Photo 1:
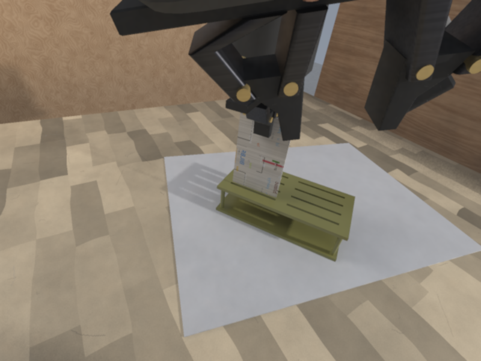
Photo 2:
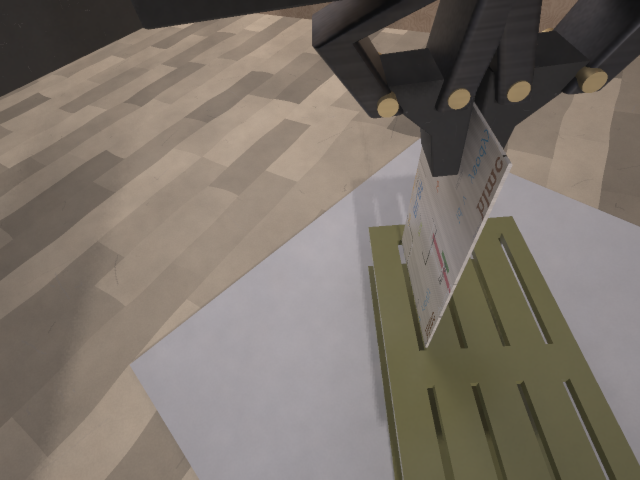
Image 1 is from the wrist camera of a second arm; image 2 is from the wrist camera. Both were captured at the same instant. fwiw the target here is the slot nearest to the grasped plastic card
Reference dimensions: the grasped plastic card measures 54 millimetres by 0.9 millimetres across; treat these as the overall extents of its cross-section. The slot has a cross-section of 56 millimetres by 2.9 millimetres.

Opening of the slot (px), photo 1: (252, 190)
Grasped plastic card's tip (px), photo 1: (253, 189)
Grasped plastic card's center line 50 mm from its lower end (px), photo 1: (260, 149)
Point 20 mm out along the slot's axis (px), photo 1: (254, 176)
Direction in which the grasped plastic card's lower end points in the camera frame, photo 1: [-0.11, 0.82, 0.56]
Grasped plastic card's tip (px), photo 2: (413, 287)
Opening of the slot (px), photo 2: (409, 288)
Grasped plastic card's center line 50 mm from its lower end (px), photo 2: (438, 203)
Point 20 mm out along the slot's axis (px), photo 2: (414, 262)
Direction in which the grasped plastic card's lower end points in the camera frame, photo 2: [0.04, 0.65, 0.76]
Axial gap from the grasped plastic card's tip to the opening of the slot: 2.2 mm
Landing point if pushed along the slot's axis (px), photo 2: (412, 290)
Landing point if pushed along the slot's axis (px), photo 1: (253, 190)

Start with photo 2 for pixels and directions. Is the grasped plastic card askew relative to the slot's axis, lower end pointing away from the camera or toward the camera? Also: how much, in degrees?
Toward, 1.8°

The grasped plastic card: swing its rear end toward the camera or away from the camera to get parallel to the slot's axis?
Toward

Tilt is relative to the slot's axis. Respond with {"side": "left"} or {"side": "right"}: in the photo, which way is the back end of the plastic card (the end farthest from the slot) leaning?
{"side": "right"}

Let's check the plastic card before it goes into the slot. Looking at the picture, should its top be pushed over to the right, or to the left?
Left

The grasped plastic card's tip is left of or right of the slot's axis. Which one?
Right

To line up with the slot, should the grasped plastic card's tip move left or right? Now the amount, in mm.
Left, 1.2 mm

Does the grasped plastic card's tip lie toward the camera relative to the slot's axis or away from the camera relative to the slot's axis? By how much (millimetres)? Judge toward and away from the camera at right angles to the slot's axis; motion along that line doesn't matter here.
Toward, 0.5 mm
